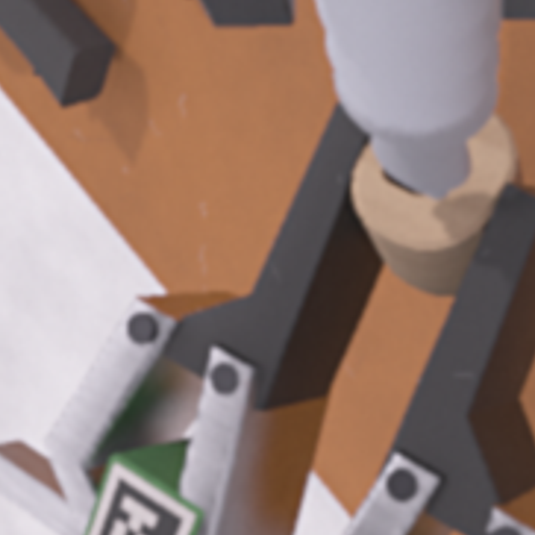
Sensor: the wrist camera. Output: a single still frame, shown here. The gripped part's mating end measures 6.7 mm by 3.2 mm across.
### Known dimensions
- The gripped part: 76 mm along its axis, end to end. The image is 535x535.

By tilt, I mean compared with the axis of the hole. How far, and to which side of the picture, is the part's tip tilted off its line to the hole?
6° to the left

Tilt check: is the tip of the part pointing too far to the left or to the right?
left

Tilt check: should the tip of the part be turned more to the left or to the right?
right

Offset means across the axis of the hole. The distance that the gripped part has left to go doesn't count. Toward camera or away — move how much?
5.6 mm away from the camera.

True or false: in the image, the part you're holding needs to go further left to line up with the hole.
True

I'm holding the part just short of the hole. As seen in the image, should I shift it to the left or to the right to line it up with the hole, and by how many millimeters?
To the left, 1.4 mm

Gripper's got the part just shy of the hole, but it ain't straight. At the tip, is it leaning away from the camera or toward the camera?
Away

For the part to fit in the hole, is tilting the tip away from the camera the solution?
No

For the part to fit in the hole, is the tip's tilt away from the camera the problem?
Yes
